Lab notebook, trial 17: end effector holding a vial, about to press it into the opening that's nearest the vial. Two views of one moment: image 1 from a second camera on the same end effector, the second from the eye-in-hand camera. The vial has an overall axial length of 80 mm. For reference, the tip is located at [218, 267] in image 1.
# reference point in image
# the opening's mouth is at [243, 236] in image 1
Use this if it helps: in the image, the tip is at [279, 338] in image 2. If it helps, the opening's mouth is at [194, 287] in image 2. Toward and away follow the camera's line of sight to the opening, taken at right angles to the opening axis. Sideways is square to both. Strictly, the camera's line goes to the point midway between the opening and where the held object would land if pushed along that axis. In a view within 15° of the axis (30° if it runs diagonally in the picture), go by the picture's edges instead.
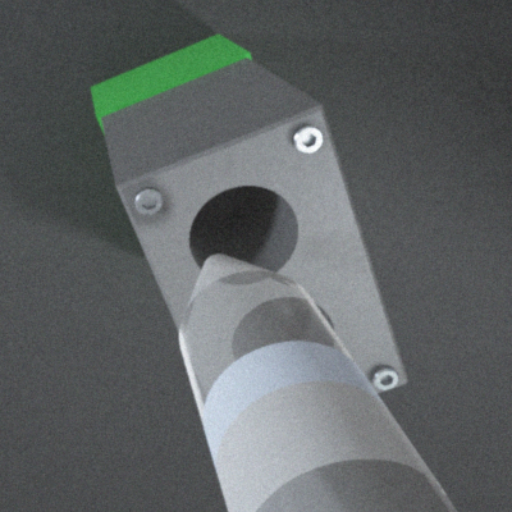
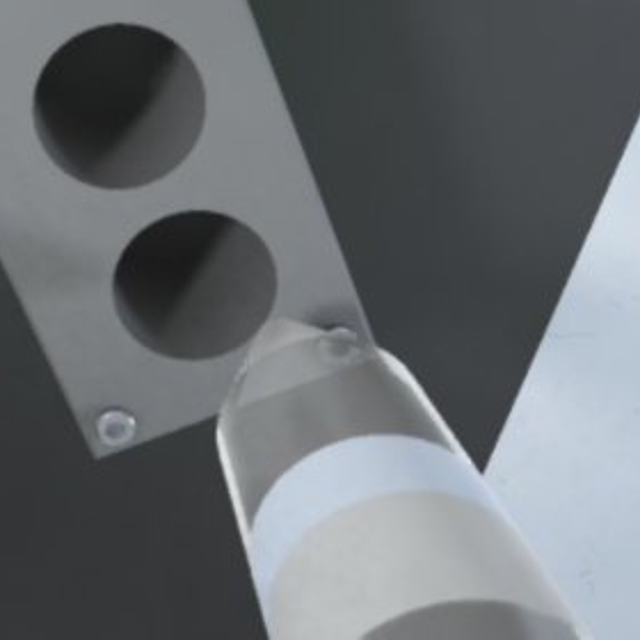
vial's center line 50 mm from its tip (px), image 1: [313, 468]
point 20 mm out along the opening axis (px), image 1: [271, 282]
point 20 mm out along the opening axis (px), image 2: [218, 358]
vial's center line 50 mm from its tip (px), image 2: [413, 628]
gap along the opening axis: 14.4 mm
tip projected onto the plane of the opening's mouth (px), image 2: [256, 289]
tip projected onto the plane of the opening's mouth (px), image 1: [202, 235]
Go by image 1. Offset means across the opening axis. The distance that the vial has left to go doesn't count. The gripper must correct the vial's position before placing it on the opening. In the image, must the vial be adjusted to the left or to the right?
To the right
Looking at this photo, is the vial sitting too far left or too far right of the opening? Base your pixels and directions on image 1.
It's sitting too far left.
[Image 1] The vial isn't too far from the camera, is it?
No, it isn't.
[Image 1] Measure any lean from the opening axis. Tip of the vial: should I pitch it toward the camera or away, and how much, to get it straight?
Away, 2°
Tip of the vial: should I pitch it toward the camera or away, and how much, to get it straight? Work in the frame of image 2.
Toward, 2°
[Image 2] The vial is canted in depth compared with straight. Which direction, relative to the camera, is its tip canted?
Away from the camera
